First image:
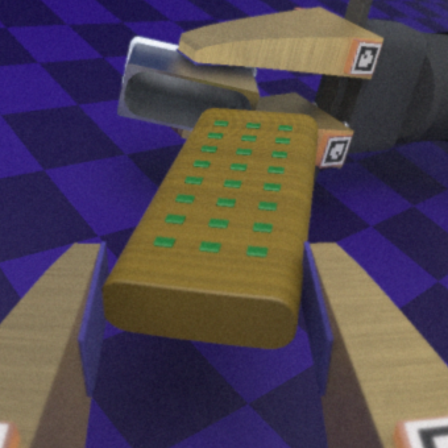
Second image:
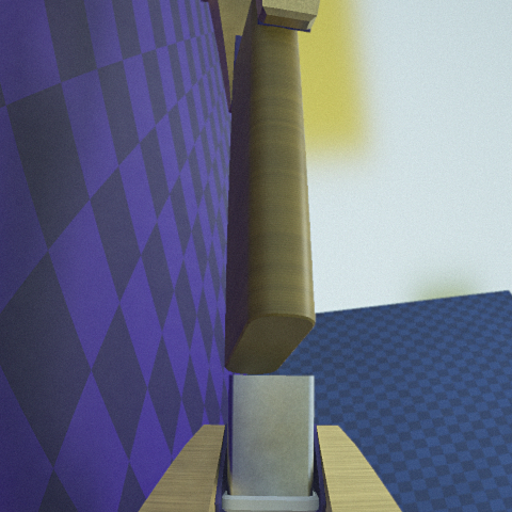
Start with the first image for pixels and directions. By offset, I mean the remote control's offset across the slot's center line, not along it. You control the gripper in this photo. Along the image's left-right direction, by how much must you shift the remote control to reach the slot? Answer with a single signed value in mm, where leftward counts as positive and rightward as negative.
+26.5 mm
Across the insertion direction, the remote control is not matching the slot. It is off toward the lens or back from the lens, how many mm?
Back from the lens, 11.1 mm.
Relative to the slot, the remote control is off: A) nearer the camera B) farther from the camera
B
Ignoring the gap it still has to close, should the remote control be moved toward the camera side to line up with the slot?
Yes
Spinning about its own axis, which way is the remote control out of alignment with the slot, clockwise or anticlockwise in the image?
It's out anticlockwise.
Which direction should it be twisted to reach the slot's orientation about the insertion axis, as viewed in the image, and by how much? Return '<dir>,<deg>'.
clockwise,13
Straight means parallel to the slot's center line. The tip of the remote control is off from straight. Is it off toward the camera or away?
away
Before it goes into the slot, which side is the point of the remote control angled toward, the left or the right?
It's angled toward the right.
